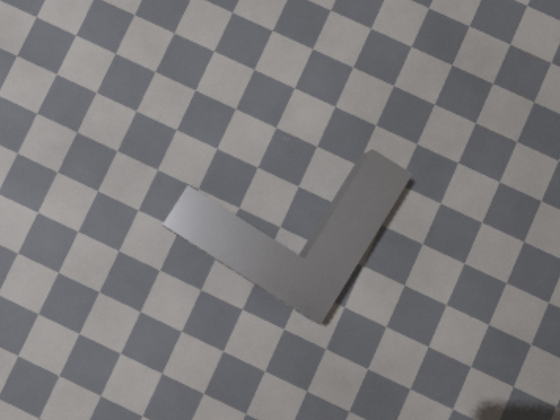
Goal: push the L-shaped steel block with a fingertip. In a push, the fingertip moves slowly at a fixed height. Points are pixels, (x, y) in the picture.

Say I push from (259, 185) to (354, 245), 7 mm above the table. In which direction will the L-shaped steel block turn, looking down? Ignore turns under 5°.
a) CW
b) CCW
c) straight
a

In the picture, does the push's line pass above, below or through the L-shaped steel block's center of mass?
Above it

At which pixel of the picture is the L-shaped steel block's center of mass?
(293, 238)

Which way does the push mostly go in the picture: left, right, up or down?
right
